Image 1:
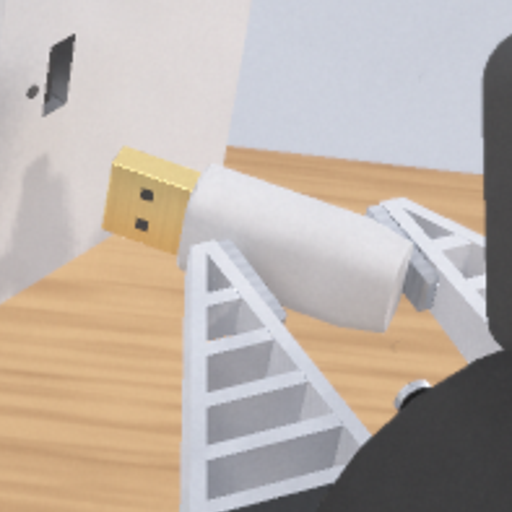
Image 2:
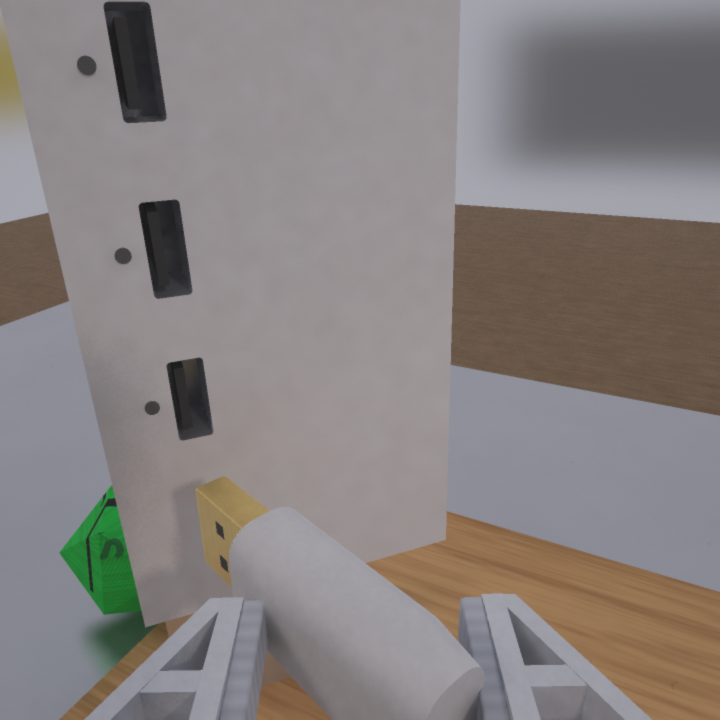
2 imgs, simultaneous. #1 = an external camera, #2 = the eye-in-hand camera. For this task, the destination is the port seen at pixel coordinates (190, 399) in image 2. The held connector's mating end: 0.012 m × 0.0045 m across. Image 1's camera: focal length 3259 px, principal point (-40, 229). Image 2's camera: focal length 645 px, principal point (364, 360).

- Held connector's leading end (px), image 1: (111, 187)
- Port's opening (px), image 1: (58, 75)
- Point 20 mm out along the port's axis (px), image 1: (166, 149)
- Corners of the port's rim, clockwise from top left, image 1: (50, 46), (75, 32), (66, 103), (41, 118)
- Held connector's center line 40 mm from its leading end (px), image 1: (387, 284)
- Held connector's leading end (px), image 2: (214, 518)
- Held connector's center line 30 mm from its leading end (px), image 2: (366, 654)
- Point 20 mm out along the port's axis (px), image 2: (212, 475)
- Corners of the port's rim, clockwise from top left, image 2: (165, 363), (202, 356), (213, 434), (179, 441)
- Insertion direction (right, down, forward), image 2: [-0.36, -0.38, 0.85]
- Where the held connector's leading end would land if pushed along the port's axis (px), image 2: (201, 471)
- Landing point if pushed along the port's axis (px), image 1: (49, 143)
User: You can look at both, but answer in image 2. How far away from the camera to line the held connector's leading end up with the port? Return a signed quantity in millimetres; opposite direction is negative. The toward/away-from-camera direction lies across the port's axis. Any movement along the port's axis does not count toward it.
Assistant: -12.0
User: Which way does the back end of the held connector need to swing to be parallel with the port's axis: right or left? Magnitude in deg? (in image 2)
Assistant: Left, 21 degrees
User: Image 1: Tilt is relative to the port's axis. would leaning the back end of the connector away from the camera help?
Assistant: no
